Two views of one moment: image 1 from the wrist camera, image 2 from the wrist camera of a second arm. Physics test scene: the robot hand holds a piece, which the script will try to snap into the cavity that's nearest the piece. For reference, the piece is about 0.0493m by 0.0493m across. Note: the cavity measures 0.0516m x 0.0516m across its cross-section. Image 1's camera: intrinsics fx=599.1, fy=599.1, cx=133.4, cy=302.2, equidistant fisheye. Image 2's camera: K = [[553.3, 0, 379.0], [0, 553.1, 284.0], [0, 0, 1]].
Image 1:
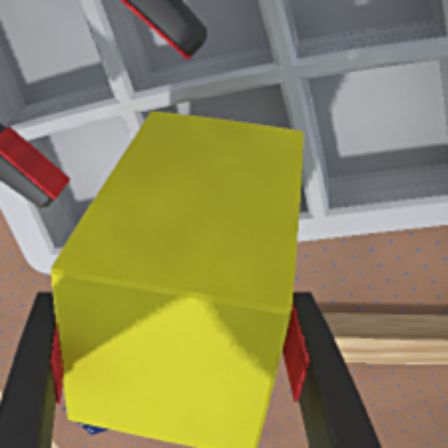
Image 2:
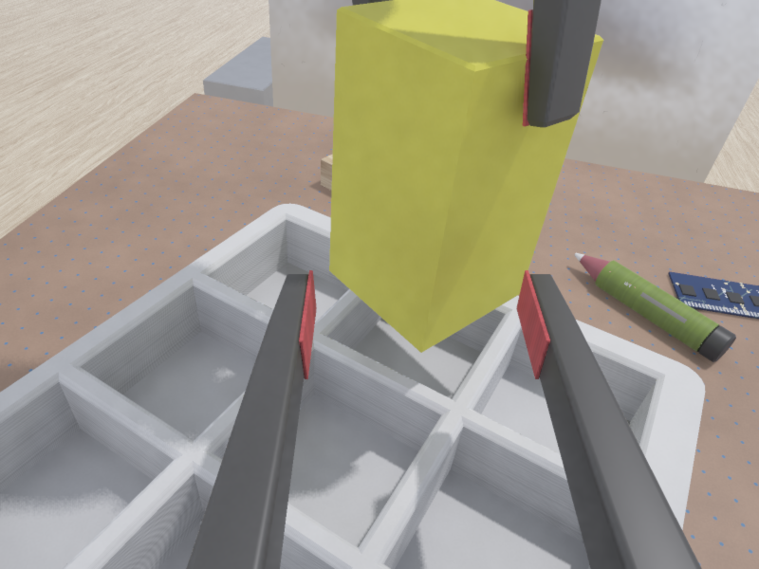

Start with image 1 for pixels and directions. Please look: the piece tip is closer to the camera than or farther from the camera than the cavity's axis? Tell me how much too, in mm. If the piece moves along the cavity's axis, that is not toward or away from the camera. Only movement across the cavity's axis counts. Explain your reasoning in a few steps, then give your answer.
Image 1: tip at (221, 185), cavity at (226, 163)
Image 2: tip at (424, 284), cavity at (420, 321)
Let g be the gap along the axis, d the offset away from image 1's camera, and s the offset to the right in image 1
s ≈ 0.4 mm
In image 1 it looks 7.6 mm out along the axis: 0.45 g + 0.89 d = 7.6
In image 2 it looks 13.4 mm out along the axis: 0.73 g + 0.44 d + 0.53 s = 13.4
Solving: g = 18.6 mm, d = -0.9 mm
Answer: Closer, 0.9 mm
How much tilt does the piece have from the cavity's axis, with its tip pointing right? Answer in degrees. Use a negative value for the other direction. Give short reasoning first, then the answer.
Tip at (221, 185)
50 mm back along its center line: (195, 271)
If it were straight, that would be at (195, 271)
The difference has a component of 0.0 px left
At about 3.67 px/mm, that's 0.0 / 3.67 = 0.0 mm
Its rear end leans asin(0.0 / 50) = 0° that way
Answer: 0
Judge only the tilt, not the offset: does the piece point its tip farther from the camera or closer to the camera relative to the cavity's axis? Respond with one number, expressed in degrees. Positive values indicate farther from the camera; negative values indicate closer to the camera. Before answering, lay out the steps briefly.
If it were straight, the piece would be seen about 29° from end-on
It's seen about 29° from end-on
Its rear end leans 29 - 29 = 0°
Answer: 0
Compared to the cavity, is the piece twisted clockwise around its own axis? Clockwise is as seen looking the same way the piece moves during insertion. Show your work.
Across its tip, its midline runs from (153, 175) to (290, 196)
Matched to the cavity, that would run from (156, 196) to (290, 175)
So it's rolled about 20° clockwise
Answer: Yes
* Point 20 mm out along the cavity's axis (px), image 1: (219, 189)
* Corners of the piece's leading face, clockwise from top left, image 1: (154, 112), (300, 132), (280, 253), (152, 232)
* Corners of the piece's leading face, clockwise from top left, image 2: (332, 273), (426, 231), (516, 295), (420, 352)
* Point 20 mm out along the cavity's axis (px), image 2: (427, 281)
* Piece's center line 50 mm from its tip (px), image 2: (445, 160)
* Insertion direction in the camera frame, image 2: [-0.08, 0.76, 0.65]
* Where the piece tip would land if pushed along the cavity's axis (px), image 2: (417, 321)
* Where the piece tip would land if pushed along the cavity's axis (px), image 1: (228, 161)
